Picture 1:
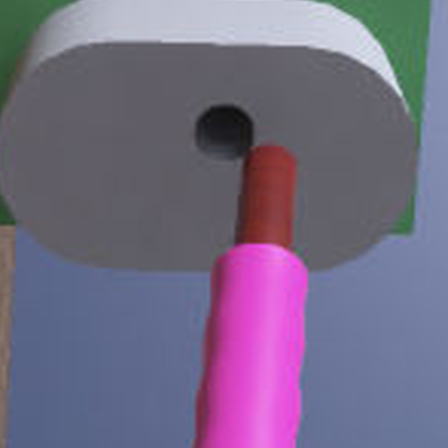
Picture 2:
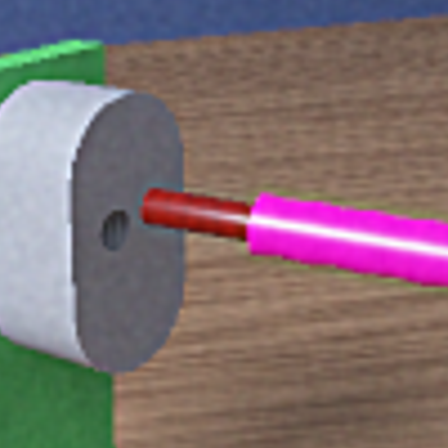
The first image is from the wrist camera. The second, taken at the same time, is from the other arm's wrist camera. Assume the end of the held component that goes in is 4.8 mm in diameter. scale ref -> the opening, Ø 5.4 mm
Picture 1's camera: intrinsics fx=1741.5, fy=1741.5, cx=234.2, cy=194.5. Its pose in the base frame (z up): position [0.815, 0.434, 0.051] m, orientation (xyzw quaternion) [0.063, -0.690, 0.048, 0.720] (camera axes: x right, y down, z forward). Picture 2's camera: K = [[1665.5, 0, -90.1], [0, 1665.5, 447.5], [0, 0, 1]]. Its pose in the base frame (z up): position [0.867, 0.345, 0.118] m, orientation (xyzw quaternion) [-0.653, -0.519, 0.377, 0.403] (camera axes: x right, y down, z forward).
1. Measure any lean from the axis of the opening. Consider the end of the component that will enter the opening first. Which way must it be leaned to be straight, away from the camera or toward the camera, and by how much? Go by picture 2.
Away from the camera, 20°

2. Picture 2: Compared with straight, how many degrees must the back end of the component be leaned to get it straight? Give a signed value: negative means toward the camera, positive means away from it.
-20°
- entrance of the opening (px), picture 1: (224, 133)
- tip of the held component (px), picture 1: (269, 164)
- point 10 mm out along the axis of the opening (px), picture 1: (227, 172)
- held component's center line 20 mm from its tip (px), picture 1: (255, 326)
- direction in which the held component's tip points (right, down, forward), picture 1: [0.07, -0.64, 0.77]
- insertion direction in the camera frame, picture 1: [-0.03, -0.36, 0.93]
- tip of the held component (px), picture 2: (148, 205)
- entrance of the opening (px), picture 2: (116, 230)
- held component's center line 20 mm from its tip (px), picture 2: (300, 231)
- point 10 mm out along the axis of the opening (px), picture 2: (173, 243)
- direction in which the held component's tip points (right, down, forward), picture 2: [-0.86, -0.22, 0.46]
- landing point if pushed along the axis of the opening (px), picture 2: (120, 200)
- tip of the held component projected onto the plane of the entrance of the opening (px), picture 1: (267, 145)

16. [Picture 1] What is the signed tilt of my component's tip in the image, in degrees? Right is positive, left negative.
8°

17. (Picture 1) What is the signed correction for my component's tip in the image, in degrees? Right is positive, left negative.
-8°
